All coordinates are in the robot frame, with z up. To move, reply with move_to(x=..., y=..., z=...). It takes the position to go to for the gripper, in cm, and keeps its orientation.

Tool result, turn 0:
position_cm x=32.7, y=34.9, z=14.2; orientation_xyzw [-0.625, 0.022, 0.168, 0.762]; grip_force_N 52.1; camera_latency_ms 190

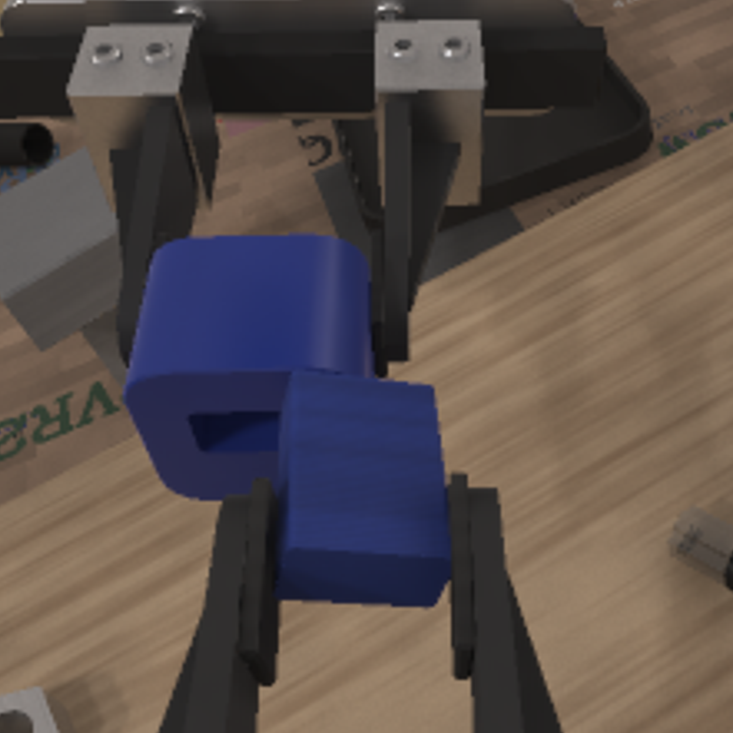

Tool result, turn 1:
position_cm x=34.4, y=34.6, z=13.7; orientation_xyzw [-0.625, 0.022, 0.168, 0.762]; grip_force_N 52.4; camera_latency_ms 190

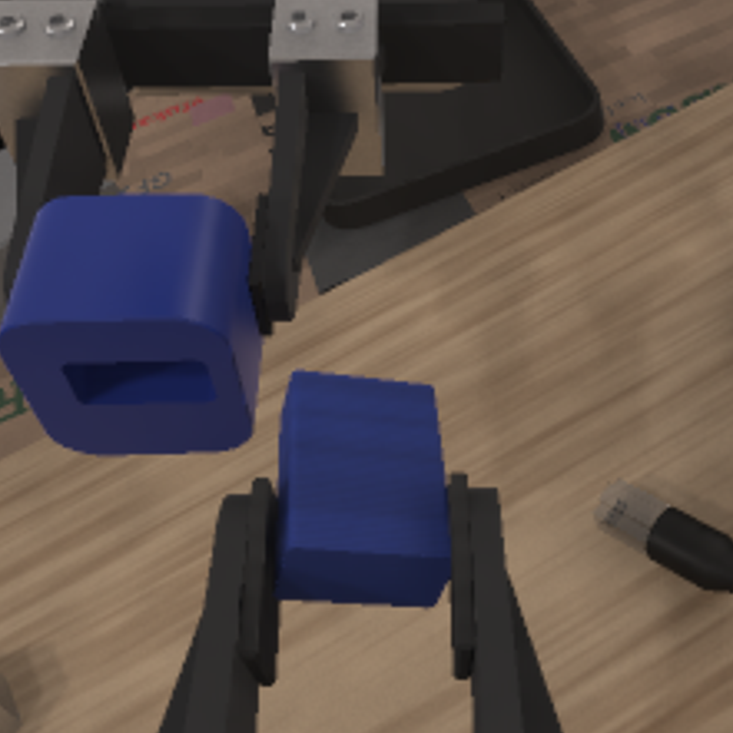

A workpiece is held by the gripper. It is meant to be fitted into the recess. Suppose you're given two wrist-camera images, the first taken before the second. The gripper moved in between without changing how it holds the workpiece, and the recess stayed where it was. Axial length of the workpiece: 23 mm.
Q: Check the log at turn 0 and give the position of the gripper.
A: x=32.7, y=34.9, z=14.2

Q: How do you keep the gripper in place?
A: move_to(x=34.4, y=34.6, z=13.7)
